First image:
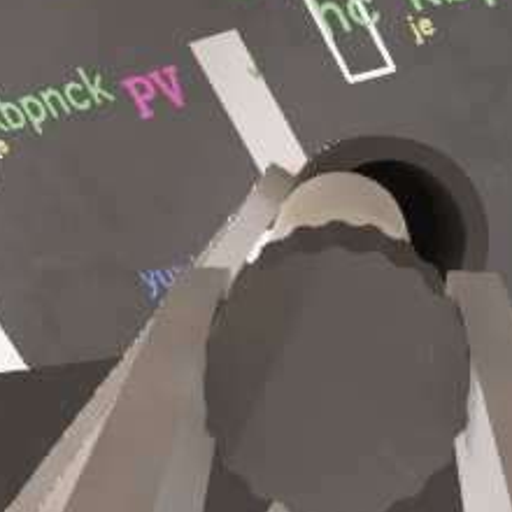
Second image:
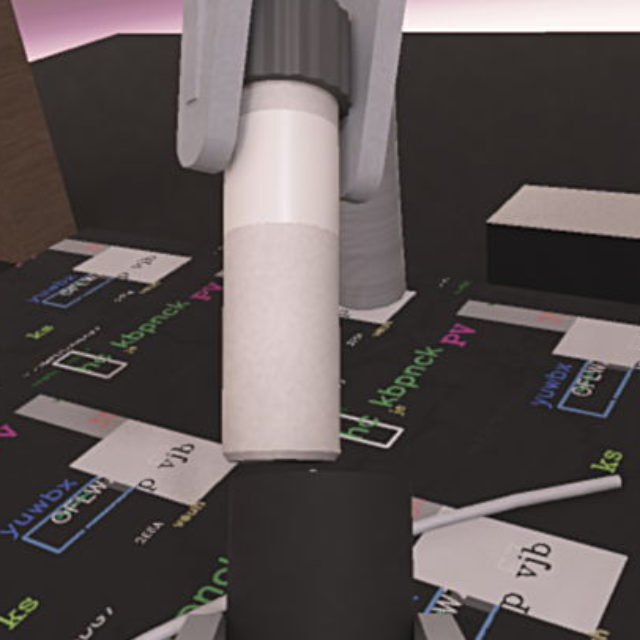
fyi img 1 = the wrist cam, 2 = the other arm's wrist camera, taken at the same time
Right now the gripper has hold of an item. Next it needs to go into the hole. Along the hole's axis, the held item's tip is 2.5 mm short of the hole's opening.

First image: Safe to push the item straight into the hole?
No. Swing the item's rear end 4° right and 5° toward the top of the picture, pivoting on its tip. Move the item 5.7 mm right. Then push it straight in.
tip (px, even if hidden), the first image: [340, 237]
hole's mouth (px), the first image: [388, 239]
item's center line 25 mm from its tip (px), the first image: [339, 281]
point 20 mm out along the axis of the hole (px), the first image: [408, 254]
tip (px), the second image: [281, 461]
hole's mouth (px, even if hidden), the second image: [321, 484]
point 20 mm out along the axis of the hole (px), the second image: [322, 337]
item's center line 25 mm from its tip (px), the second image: [281, 270]
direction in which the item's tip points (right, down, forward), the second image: [0.01, 0.99, -0.12]
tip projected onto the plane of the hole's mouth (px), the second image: [281, 481]
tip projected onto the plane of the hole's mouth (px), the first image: [338, 235]
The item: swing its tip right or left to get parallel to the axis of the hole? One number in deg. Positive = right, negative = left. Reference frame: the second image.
-1
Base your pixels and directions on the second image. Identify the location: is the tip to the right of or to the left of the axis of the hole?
left
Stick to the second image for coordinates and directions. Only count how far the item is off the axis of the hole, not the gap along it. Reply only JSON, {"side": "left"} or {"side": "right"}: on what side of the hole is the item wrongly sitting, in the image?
{"side": "left"}
